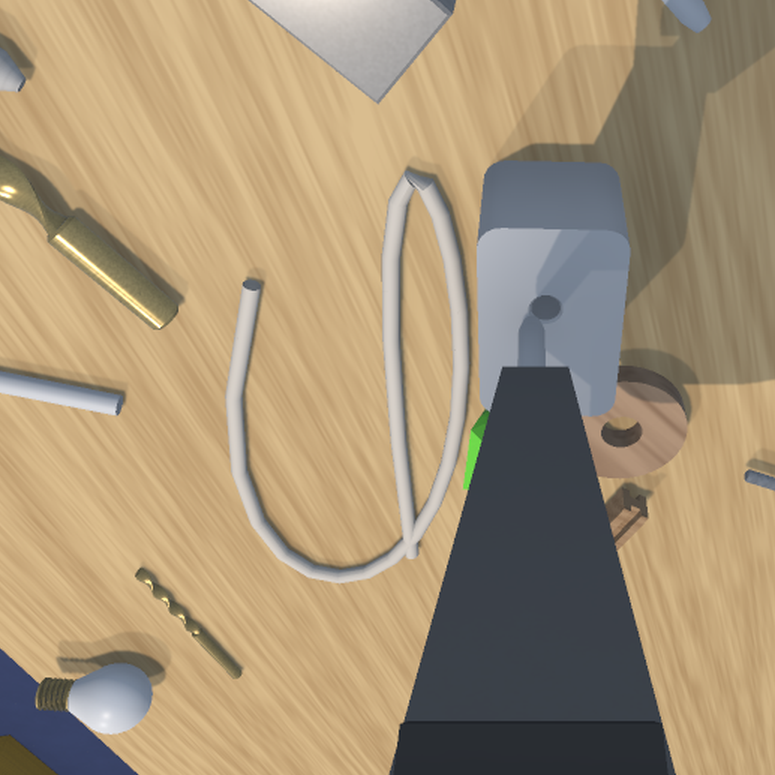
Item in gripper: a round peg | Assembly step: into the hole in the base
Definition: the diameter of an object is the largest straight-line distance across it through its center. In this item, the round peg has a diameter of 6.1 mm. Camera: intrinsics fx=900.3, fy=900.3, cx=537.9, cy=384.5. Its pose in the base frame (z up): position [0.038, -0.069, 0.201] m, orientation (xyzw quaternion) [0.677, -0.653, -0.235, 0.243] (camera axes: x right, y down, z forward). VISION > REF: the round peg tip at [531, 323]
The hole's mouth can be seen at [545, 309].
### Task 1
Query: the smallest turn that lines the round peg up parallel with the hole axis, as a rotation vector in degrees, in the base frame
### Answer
[0, 0, 0]
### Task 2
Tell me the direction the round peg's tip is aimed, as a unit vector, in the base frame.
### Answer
[0.00, 0.00, -1.00]
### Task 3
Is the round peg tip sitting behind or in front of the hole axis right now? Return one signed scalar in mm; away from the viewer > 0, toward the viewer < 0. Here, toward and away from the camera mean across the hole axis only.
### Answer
3.7
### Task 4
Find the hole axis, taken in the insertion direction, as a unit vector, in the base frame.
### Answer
[0.00, 0.00, -1.00]
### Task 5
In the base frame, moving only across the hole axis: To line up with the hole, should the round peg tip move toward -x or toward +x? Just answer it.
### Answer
+x
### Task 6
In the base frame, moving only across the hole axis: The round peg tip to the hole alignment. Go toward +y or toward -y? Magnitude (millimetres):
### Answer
-y, 3.1 mm
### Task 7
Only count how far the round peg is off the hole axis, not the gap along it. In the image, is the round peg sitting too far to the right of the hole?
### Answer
No
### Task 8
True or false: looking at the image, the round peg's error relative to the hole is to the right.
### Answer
False
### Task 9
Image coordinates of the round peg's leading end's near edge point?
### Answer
[531, 315]
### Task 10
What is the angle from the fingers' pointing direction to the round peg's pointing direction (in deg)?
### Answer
0 degrees
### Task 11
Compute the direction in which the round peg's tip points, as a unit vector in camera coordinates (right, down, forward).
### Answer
[0.00, -0.63, 0.77]
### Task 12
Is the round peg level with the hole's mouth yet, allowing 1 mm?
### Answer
yes
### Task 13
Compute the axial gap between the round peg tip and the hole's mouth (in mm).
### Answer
0.2 mm
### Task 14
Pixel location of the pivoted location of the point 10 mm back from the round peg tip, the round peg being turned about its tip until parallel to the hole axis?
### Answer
[531, 349]
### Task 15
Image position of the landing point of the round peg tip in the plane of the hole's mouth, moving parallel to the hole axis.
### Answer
[531, 323]
